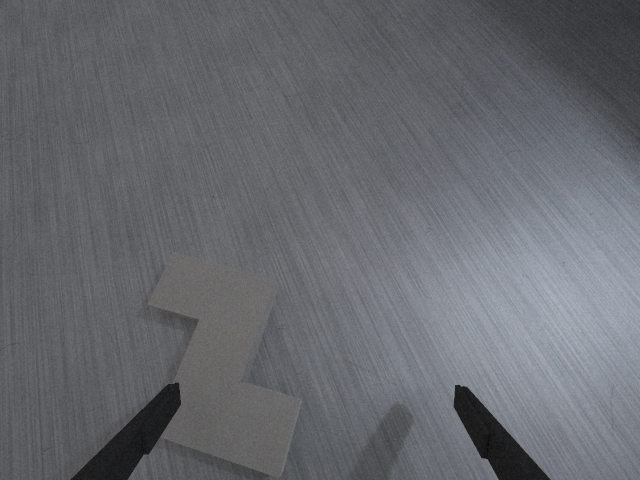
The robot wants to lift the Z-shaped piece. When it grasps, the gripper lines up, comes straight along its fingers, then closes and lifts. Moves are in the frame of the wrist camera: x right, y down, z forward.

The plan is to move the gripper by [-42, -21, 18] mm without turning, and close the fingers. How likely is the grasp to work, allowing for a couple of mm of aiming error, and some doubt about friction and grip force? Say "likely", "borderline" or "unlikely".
borderline

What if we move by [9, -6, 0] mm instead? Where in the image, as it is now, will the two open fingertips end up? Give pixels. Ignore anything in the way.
[203, 377] and [477, 379]

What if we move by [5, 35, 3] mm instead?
[196, 475] and [464, 479]

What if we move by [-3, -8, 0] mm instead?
[172, 373] and [446, 375]

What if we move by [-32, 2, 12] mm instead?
[120, 383] and [369, 385]
